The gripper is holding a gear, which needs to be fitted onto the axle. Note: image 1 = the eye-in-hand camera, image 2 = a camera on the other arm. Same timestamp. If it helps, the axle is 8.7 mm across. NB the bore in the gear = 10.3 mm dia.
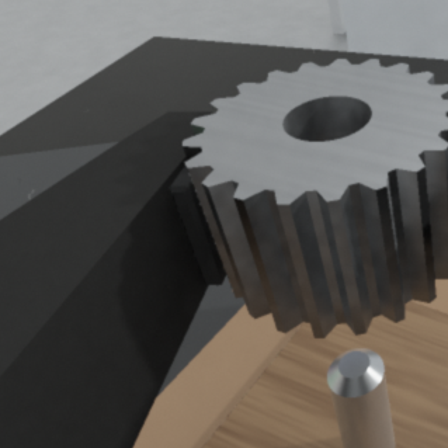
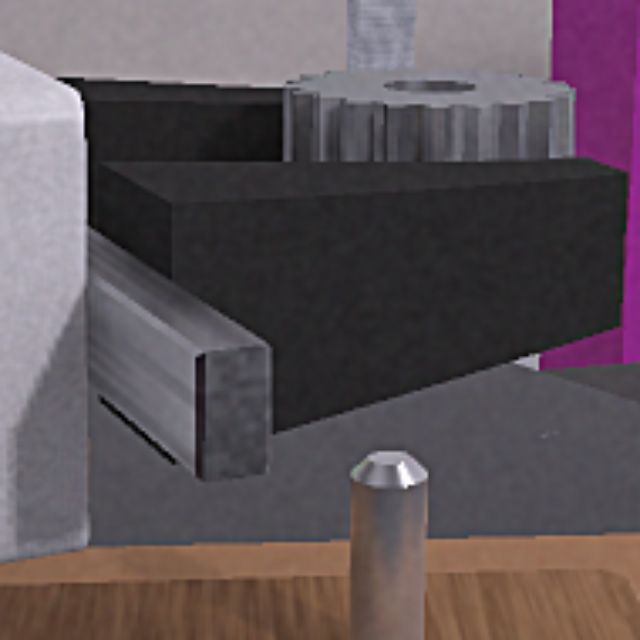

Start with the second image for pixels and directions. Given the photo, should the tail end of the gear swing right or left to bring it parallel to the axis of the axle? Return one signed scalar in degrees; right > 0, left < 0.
0
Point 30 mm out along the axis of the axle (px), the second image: x=395, y=197
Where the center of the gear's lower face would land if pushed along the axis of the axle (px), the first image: x=369, y=346
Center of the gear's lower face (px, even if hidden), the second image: x=427, y=264
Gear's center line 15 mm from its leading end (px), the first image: x=334, y=151

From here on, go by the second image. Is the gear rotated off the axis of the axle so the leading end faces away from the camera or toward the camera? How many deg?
Toward, 1°

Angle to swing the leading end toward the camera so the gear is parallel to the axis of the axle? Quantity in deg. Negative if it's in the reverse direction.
-1
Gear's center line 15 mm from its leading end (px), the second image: x=429, y=130
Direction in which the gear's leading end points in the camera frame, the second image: [-0.03, 0.98, 0.20]

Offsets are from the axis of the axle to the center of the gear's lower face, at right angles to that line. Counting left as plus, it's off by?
-3.7 mm

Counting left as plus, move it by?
3.7 mm
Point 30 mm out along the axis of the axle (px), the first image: x=325, y=215
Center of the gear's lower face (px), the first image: x=351, y=241
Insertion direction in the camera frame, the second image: [-0.04, 0.98, 0.22]
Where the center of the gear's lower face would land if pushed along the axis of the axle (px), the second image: x=422, y=458
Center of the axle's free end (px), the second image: x=390, y=457
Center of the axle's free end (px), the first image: x=354, y=364
